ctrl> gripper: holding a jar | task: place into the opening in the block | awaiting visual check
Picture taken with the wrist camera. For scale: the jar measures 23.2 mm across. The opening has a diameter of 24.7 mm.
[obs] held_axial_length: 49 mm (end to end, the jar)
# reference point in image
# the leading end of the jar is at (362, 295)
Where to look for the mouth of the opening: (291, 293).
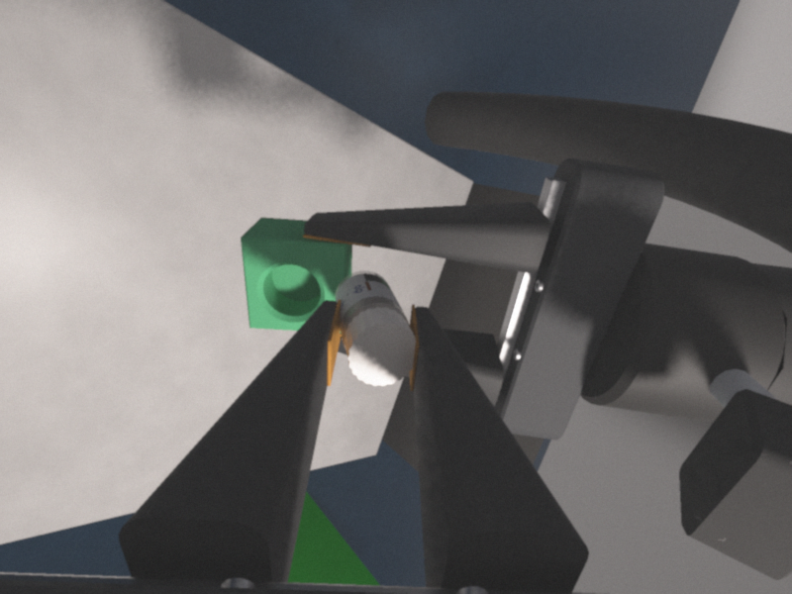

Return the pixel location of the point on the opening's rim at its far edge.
(284, 317)
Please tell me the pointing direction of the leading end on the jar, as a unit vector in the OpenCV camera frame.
[-0.21, -0.38, 0.90]
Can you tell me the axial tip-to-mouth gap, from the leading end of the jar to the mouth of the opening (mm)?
4.6
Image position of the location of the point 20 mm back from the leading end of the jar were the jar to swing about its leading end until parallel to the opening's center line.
(359, 319)
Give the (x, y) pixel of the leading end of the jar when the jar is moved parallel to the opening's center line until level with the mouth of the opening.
(363, 290)
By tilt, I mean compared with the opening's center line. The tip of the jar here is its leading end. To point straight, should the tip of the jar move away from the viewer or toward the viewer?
toward
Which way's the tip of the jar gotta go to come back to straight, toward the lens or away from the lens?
Toward
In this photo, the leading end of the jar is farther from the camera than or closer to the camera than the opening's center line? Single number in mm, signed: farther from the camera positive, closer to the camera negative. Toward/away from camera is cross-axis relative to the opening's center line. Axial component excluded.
-11.5
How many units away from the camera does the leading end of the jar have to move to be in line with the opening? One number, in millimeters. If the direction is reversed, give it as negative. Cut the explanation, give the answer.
11.5
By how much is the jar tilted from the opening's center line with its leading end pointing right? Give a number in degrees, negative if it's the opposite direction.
-9
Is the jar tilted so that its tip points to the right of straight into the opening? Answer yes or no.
no
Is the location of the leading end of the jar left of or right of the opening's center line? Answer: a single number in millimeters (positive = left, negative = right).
-28.6
